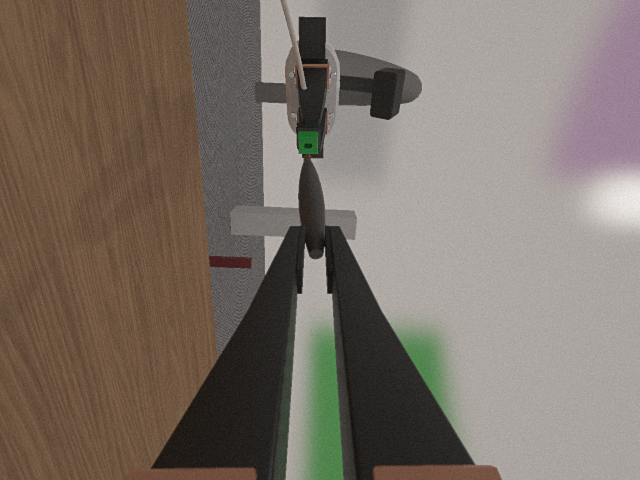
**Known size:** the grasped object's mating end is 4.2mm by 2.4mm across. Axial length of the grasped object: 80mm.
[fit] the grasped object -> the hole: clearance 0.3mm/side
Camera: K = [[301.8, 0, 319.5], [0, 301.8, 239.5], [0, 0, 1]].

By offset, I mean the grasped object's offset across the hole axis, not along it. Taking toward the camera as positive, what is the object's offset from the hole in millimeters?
-2 mm
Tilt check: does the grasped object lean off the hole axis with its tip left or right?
Left
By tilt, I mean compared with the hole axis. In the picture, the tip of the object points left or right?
left
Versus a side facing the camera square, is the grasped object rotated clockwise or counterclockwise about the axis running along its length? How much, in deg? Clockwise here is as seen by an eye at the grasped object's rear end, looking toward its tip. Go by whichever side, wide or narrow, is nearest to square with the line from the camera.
Hard to tell from this view: somewhere between 13 degrees clockwise and 21 degrees counterclockwise. I'd look again from closer, or from another side.
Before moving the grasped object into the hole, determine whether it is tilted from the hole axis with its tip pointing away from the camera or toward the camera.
Toward
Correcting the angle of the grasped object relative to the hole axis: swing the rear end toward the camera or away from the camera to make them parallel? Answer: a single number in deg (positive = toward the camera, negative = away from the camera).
3
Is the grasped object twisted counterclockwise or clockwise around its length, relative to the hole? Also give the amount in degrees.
Unclear from this view: somewhere between 0 degrees and 35 degrees counterclockwise. A closer look or another angle would help.
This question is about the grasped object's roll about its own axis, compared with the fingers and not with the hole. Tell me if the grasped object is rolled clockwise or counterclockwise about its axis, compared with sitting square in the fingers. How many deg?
Hard to tell from this view: probably between 11 degrees clockwise and 24 degrees counterclockwise. A closer look or another angle would help.
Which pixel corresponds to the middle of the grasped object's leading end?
(307, 156)
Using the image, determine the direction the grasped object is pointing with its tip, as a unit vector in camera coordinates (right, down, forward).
[-0.08, -0.67, 0.74]
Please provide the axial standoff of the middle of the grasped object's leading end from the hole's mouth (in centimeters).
1.1
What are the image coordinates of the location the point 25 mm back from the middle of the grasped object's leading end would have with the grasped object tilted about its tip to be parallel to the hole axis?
(306, 176)
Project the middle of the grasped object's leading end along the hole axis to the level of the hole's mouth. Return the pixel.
(307, 149)
